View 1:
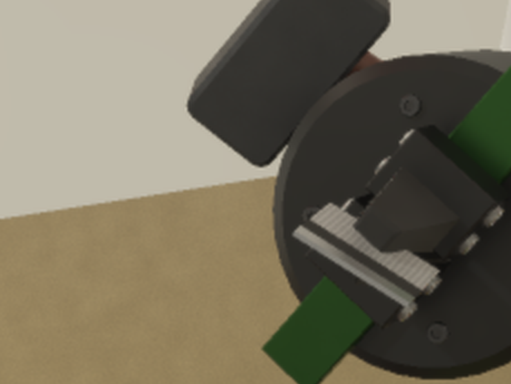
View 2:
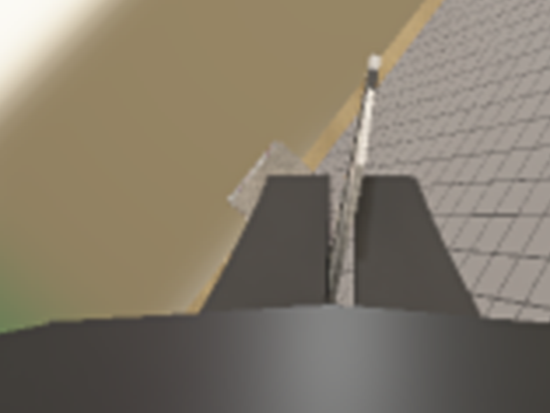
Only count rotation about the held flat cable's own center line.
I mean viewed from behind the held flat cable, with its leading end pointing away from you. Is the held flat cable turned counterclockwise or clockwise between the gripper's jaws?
clockwise

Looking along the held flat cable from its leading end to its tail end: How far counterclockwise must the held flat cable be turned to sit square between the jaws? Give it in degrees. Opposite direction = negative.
-10.2

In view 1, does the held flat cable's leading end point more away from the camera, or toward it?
toward

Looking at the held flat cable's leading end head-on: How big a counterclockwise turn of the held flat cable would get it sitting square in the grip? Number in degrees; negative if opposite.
-10.2
